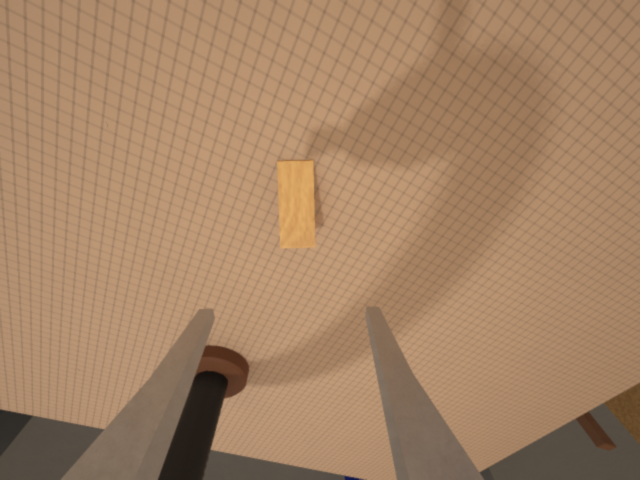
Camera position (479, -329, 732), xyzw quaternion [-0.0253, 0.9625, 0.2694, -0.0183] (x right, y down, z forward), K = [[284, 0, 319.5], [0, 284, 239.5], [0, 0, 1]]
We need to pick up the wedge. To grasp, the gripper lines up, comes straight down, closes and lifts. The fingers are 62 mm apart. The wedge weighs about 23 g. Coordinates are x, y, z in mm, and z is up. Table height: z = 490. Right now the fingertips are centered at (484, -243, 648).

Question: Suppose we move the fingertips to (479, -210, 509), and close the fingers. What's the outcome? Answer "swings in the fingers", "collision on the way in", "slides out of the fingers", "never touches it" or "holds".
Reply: holds

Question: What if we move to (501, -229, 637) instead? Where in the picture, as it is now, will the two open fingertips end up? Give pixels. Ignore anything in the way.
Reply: (188, 314) and (322, 312)

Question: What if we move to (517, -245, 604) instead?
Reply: (175, 247) and (292, 246)
